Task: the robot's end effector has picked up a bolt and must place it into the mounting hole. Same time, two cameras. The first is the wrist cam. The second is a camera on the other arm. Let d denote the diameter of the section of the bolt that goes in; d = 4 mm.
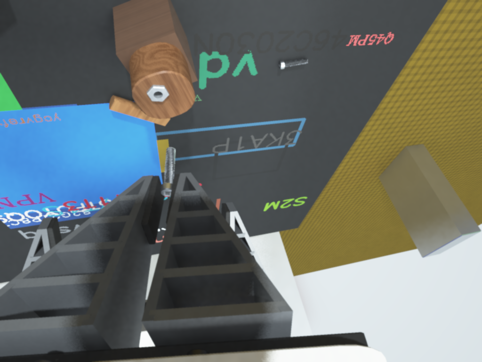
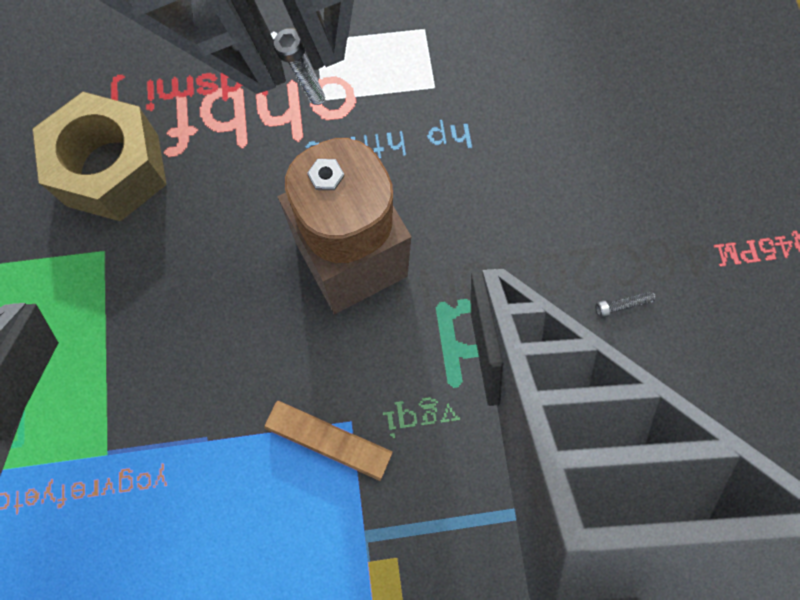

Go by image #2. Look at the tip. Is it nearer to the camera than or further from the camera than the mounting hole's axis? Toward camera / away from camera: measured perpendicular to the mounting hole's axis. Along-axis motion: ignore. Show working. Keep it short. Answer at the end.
Image #2: tip at [317, 98], mounting hole at [325, 173]
Image #1: tip at [171, 149], mounting hole at [158, 94]
Let g be the gap along the axis, d the offset away from image #2's camera, and s the offset to the right in image #2
s ≈ 1.7 mm
In image #2 it looks 16.9 mm out along the axis: 0.46 g + 0.89 d - 0.01 s = 16.9
In image #1 it looks 22.8 mm out along the axis: 0.68 g - 0.73 d - 0.03 s = 22.8
Solving: g = 34.7 mm, d = 1.1 mm
So: Further
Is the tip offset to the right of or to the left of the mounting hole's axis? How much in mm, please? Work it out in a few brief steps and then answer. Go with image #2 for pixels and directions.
Tip at [317, 98], mounting hole at [325, 173]
Gap along the axis ≈ 34.6 mm
Pushed straight in, it lands at [331, 168]
Its miss has a component of 6.1 px to the right
Scale that way ≈ 3.54 px/mm
Offset = 6.1 / 3.54 = 1.7 mm
So: Right, 1.7 mm
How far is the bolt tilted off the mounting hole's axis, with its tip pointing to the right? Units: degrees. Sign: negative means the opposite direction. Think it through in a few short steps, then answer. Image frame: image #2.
Tip at [317, 98]
20 mm back along its center line: [289, 44]
If it were straight, that would be at [307, 41]
The difference has a component of 18.3 px to the left
At about 4.98 px/mm, that's 18.3 / 4.98 = 3.7 mm
Its tail end leans asin(3.7 / 20) = 11° that way, so its tip points to the right
So: 11
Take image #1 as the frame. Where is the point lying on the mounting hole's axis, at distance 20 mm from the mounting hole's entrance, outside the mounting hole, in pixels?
[163, 126]
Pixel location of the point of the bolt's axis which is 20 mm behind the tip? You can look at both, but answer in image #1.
[168, 190]
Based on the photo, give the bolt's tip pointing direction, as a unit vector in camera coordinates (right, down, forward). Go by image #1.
[-0.06, -0.85, 0.53]
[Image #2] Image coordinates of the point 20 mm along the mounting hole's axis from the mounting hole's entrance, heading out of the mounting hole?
[318, 136]
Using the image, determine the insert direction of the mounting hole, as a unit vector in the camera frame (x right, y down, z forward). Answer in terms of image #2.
[-0.02, 0.27, 0.96]
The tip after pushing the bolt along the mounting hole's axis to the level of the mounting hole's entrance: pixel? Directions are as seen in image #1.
[161, 92]
